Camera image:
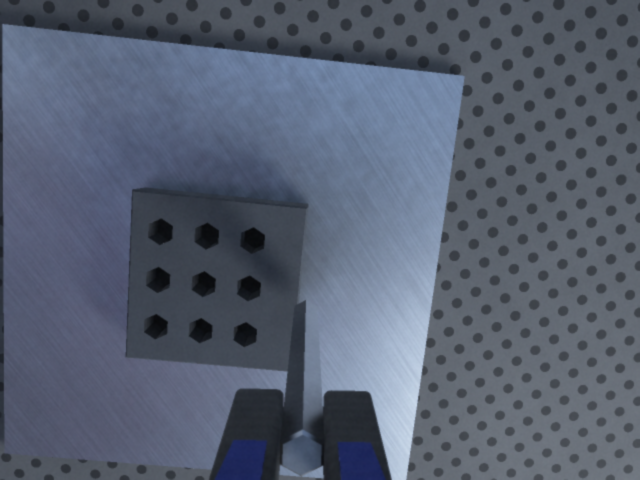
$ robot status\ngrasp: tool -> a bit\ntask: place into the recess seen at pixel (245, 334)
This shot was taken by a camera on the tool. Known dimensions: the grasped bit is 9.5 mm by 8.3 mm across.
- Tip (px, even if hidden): (305, 311)
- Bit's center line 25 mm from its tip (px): (305, 337)
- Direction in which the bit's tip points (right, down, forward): [-0.02, -0.16, 0.99]
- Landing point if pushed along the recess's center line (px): (305, 306)
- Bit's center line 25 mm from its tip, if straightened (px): (305, 337)
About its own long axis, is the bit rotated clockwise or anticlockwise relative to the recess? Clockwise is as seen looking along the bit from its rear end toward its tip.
Anticlockwise
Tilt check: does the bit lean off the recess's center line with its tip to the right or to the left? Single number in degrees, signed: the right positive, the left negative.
0
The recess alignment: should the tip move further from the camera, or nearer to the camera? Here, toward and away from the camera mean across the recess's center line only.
Further
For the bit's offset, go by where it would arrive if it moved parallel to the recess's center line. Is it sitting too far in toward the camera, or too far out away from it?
Too far in toward the camera
